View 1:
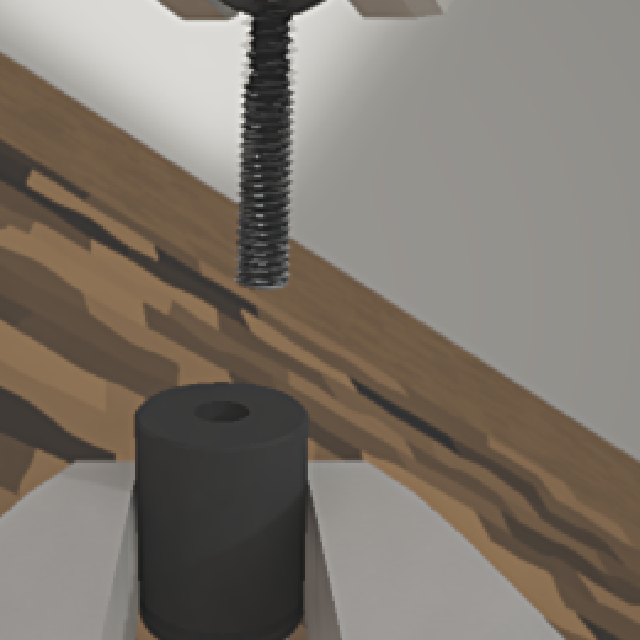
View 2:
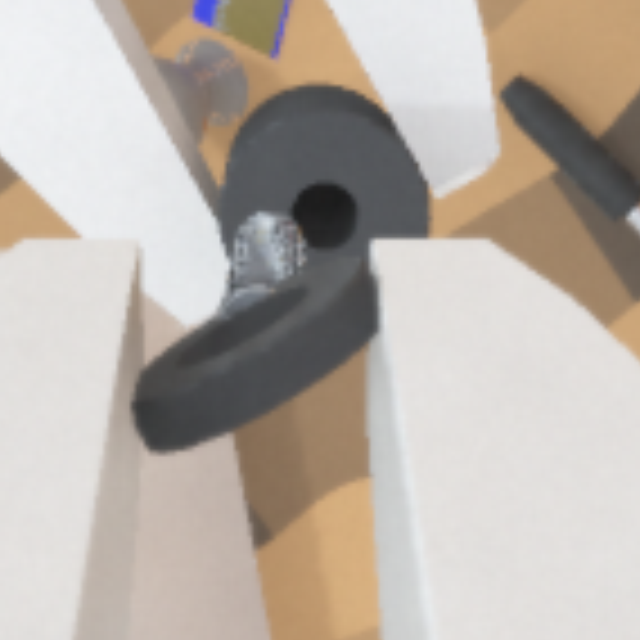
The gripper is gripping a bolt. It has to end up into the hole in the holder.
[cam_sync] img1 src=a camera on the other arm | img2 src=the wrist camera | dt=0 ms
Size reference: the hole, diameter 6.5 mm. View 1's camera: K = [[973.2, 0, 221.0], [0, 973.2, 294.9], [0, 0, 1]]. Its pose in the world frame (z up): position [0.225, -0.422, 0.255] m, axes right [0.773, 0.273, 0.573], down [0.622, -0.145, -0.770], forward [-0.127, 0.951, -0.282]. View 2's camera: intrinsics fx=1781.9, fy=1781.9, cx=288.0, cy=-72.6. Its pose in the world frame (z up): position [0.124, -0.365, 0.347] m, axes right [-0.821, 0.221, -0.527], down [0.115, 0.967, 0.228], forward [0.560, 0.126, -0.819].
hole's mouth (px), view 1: [221, 411]
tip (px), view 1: [261, 283]
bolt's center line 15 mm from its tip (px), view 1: [266, 145]
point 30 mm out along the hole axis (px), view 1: [221, 153]
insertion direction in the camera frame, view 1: [0.00, 0.96, 0.27]
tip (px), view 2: [269, 244]
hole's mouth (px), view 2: [325, 216]
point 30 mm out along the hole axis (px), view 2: [335, 281]
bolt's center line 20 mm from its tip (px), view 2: [263, 294]
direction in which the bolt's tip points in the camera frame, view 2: [0.01, -0.01, 1.00]
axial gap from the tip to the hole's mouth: 16 mm
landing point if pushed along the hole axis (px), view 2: [270, 212]
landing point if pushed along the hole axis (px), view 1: [260, 421]

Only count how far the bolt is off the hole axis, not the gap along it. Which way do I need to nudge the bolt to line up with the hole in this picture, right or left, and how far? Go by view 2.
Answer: Right, 5 mm

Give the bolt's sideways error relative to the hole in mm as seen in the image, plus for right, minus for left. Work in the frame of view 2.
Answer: -5 mm

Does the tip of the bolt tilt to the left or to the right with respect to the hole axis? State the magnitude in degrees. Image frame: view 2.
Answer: 1 deg right

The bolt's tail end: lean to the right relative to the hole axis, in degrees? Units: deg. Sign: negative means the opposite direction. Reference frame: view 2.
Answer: -1

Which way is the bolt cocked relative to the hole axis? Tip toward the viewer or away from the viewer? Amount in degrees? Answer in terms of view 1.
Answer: 0 deg
